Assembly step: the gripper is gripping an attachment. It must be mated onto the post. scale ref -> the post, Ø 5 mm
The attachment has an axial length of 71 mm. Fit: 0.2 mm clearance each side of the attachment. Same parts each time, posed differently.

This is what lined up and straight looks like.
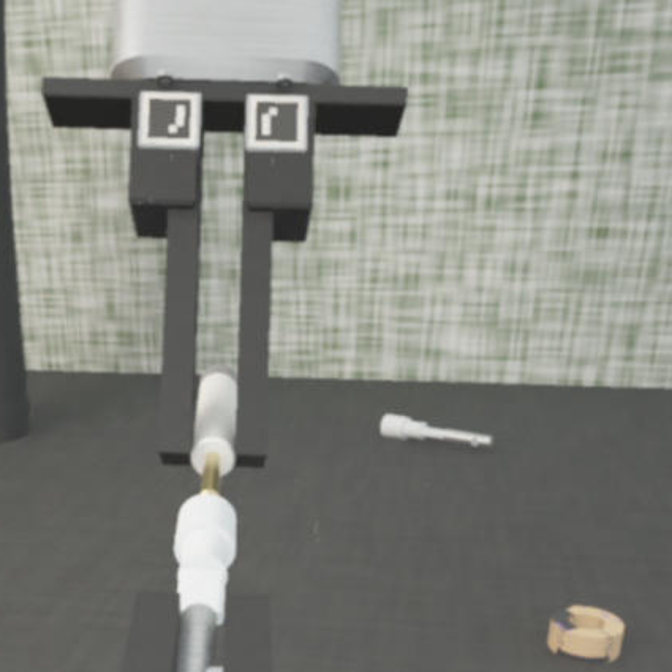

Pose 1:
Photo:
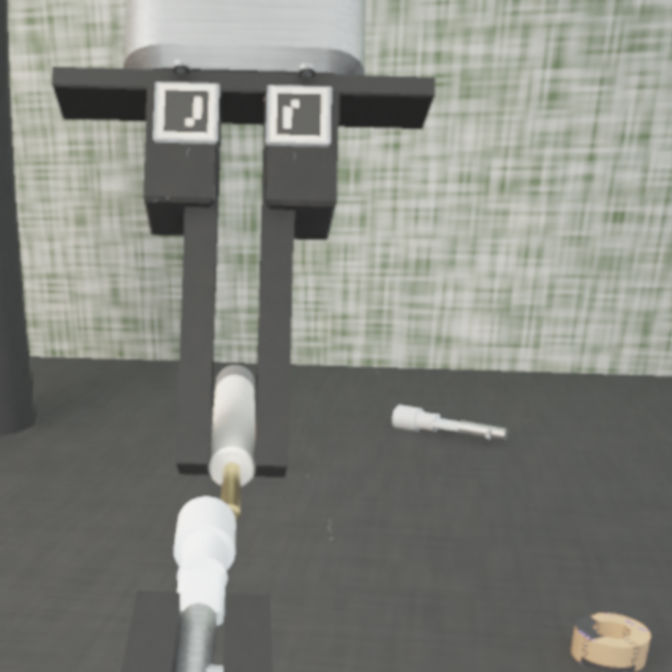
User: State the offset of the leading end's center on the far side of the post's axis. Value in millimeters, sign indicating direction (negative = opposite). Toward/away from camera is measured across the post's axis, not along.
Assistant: 2.2

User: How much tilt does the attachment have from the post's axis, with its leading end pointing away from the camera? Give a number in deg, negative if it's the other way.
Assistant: 3

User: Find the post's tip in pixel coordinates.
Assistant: x=230, y=515
